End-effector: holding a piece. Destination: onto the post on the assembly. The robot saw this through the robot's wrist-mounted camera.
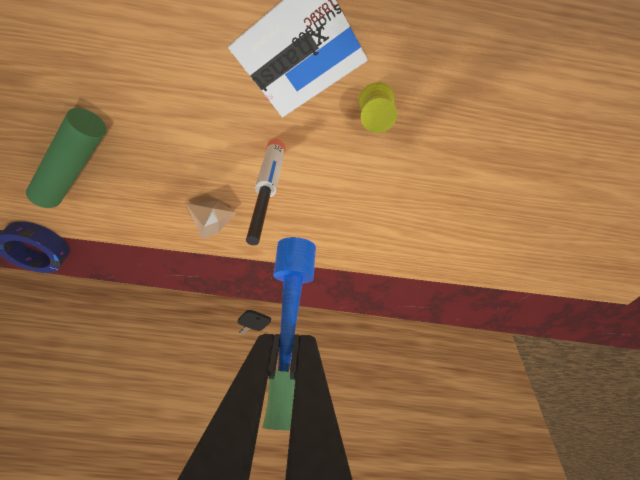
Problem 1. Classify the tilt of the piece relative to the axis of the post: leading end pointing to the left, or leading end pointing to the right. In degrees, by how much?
Left, 3°

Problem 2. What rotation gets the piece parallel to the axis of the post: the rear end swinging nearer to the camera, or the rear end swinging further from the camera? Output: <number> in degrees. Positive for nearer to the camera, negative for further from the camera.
20

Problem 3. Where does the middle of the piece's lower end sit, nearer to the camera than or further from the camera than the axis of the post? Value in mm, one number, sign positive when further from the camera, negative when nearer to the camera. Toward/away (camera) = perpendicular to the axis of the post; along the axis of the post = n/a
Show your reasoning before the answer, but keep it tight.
Leading end at [296, 245], post at [252, 240]
Gap along the axis ≈ 2.8 mm
Pushed straight on, it lands at [297, 240]
Its miss has a component of 9.0 px nearer to the camera
Scale that way ≈ 1.64 px/mm
Offset = 9.0 / 1.64 = 5.5 mm
Answer: -5.5

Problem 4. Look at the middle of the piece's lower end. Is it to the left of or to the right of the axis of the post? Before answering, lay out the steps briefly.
Leading end at [296, 245], post at [252, 240]
Gap along the axis ≈ 2.8 mm
Pushed straight on, it lands at [297, 240]
Its miss has a component of 44.0 px to the right
Scale that way ≈ 2.4 px/mm
Offset = 44.0 / 2.4 = 18.3 mm
Answer: Right

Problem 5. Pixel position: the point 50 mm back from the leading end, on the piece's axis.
[283, 374]

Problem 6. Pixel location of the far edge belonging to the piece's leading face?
[294, 252]

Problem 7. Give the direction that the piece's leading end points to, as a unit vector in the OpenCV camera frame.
[0.06, -0.91, 0.41]

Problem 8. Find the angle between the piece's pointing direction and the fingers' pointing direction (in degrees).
38°

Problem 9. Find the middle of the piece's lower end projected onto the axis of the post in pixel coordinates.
[251, 245]
